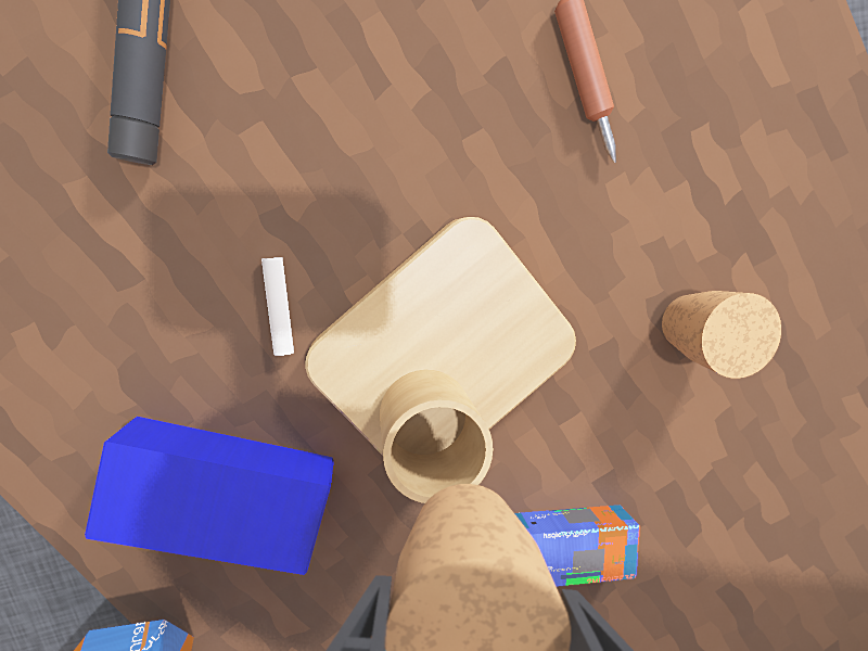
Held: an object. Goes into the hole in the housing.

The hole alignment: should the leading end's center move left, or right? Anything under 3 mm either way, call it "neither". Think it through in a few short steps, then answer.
Leading end at (465, 528), hole at (438, 453)
Gap along the axis ≈ 40.4 mm
Pushed straight in, it lands at (438, 453)
Its miss has a component of 0.0 px right
Scale that way ≈ 3.32 px/mm
Offset = 0.0 / 3.32 = 0.0 mm
Answer: neither
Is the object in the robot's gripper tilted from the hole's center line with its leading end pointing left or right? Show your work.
Leading end at (465, 528)
30 mm back along its center line: (477, 634)
If it were straight, that would be at (500, 629)
The difference has a component of 23.7 px left
At about 6.02 px/mm, that's 23.7 / 6.02 = 3.9 mm
Its back end leans asin(3.9 / 30) = 7° that way, so its leading end points right
Answer: Right
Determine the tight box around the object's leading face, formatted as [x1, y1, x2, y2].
[416, 483, 513, 571]
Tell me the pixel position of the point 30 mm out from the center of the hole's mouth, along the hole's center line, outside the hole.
(456, 504)
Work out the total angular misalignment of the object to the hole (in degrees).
8 deg
